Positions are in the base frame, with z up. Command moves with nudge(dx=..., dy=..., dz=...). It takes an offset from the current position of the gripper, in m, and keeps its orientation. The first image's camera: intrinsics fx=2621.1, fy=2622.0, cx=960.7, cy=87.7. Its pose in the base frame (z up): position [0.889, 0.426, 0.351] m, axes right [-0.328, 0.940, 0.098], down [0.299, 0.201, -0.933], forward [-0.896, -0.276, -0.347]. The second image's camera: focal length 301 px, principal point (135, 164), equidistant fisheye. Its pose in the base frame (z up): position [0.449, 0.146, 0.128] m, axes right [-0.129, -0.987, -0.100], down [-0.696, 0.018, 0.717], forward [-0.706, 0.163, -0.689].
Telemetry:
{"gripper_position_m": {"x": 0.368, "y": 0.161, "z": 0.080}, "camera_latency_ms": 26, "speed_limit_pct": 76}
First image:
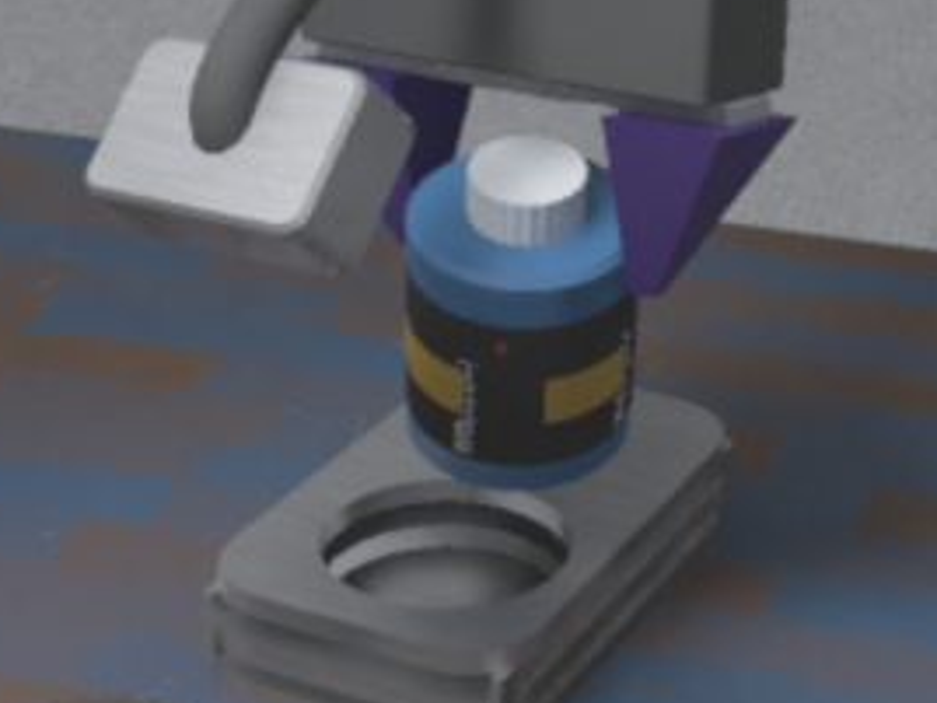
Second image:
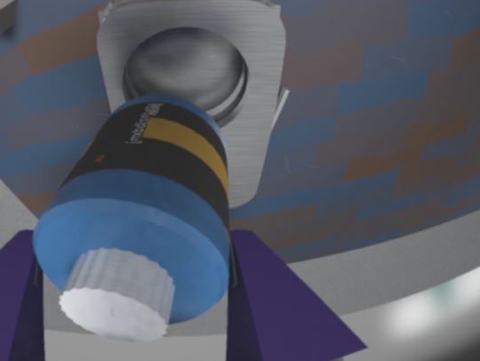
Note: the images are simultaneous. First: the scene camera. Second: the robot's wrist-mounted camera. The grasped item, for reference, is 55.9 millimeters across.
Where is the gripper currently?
{"x": 0.368, "y": 0.161, "z": 0.080}
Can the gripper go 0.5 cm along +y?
nudge(dx=0.000, dy=0.005, dz=0.000)
